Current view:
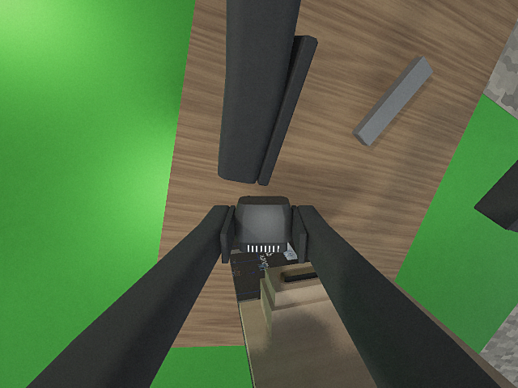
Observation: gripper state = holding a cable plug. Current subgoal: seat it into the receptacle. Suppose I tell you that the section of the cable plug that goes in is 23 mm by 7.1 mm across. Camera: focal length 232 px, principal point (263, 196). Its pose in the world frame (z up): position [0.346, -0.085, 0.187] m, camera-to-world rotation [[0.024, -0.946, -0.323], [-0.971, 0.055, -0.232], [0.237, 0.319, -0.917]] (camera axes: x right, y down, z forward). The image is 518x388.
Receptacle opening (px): (303, 274)
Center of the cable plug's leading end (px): (263, 248)
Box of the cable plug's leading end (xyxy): [239, 244, 287, 252]
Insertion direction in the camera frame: [0.00, 0.94, 0.33]
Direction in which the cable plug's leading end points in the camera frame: [-0.01, 0.93, 0.36]
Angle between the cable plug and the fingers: 88.0°
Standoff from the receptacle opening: 11.3 mm
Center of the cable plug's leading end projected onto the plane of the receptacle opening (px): (263, 268)
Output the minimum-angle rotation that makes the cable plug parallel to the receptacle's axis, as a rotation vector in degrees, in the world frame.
[0, 2, 0]
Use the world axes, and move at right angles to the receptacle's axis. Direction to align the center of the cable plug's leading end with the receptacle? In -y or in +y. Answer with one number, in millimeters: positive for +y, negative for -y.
-17.7
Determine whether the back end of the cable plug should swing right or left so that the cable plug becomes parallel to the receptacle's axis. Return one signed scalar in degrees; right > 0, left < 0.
-0.7
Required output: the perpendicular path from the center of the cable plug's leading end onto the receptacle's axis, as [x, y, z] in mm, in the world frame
[0.4, -17.7, 9.1]
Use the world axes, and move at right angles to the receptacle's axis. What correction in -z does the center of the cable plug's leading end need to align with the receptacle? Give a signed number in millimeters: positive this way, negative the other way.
-9.1
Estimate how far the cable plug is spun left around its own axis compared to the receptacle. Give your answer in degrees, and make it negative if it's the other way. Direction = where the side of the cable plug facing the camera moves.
13.7
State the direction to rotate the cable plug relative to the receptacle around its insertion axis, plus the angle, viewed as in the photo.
counterclockwise, 13.7°
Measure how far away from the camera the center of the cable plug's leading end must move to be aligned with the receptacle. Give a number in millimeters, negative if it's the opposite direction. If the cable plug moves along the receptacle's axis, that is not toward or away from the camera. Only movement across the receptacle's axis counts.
-2.6
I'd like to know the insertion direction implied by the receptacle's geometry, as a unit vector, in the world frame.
[-1.00, -0.02, 0.00]
